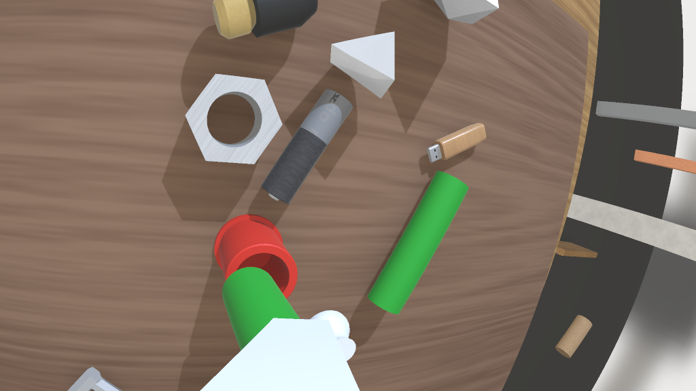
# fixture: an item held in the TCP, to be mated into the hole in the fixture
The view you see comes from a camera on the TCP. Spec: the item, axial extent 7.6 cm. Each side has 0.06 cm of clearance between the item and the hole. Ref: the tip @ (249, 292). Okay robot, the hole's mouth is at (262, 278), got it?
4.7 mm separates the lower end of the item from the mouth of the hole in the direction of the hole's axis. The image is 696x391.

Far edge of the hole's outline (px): (271, 300)
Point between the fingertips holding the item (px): (305, 371)
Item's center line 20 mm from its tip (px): (263, 320)
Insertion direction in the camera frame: [-0.41, -0.22, 0.88]
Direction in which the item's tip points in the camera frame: [-0.46, -0.20, 0.86]
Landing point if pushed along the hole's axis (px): (247, 286)
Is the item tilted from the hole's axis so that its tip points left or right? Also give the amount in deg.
Left, 3.1 degrees
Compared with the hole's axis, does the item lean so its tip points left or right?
Left
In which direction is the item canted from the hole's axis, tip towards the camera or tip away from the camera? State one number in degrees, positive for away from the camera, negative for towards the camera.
0.1
